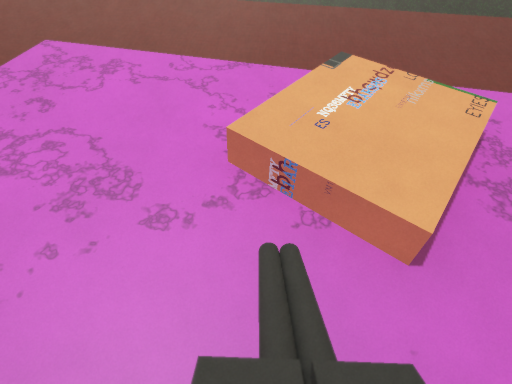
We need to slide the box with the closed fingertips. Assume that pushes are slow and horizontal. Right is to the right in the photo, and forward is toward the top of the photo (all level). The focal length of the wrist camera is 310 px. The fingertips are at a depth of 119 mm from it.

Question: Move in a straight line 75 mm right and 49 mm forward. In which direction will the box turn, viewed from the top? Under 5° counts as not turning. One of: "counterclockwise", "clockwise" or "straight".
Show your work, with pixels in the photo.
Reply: The push goes from (278, 253) to (424, 170).
In the photo, it goes mostly right.
The center of mass is at (366, 130). Projected to the push's height, it's at (369, 120).
The push's line passes below the center of mass.
Pushing right, below the center of mass, turns it counterclockwise.
Answer: counterclockwise

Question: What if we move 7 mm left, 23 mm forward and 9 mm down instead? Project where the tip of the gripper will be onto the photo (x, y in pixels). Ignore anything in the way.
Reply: (259, 219)

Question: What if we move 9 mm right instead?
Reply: (301, 253)

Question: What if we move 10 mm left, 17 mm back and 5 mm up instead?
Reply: (252, 289)

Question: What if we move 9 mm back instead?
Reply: (279, 274)

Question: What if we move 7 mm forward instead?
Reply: (277, 238)
